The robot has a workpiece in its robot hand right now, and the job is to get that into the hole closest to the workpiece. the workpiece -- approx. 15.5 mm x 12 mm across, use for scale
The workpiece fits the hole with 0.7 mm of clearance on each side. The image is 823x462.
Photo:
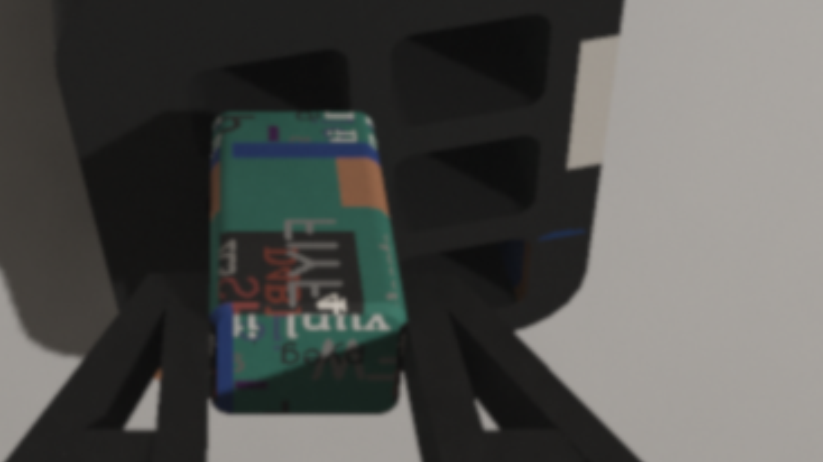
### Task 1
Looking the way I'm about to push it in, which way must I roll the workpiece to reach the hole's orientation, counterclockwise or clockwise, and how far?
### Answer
Counterclockwise, 7°.
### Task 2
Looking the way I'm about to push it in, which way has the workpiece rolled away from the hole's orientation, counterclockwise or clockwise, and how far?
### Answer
Clockwise, 7°.
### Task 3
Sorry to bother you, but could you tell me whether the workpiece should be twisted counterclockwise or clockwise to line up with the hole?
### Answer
Counterclockwise
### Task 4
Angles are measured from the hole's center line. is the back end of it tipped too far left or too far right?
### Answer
left
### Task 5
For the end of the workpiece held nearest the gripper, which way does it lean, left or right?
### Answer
left
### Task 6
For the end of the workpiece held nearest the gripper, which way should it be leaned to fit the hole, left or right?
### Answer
right
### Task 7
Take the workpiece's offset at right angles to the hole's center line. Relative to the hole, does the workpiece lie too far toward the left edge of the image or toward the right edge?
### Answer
It lies too far toward the right edge.
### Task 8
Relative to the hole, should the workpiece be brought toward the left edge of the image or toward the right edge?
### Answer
It should be brought toward the left edge.
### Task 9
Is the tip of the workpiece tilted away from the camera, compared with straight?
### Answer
Yes
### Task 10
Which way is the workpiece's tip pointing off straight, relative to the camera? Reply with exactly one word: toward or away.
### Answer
away
